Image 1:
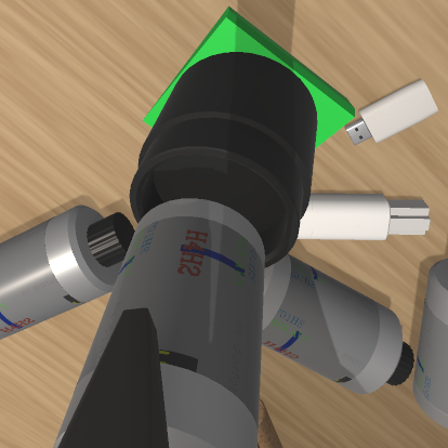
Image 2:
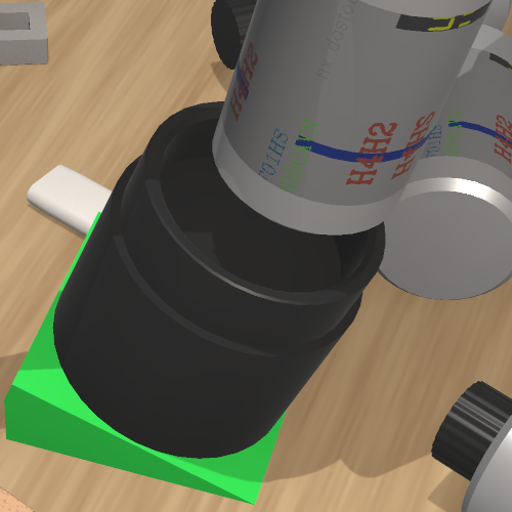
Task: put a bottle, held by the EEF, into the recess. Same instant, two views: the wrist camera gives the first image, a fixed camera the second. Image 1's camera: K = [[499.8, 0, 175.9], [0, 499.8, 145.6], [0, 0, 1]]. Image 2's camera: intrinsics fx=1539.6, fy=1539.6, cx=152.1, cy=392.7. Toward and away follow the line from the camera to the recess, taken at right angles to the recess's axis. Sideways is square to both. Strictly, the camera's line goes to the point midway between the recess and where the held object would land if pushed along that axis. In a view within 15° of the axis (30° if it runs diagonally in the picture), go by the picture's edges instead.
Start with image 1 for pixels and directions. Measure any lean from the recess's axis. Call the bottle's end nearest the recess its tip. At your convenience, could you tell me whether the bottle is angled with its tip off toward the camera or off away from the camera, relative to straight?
Away
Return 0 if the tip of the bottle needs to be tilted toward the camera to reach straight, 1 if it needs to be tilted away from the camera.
0
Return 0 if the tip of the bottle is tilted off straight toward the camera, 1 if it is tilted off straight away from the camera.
1
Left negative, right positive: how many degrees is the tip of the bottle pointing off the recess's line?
-4°
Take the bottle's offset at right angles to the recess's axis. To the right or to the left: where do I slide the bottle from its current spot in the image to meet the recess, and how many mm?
To the right, 1 mm
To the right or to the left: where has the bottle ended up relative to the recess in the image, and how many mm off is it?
To the left, 1 mm
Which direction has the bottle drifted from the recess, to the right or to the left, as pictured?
It has drifted to the left.
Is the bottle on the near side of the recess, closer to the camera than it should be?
No
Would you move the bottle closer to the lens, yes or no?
Yes
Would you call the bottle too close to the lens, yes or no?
No
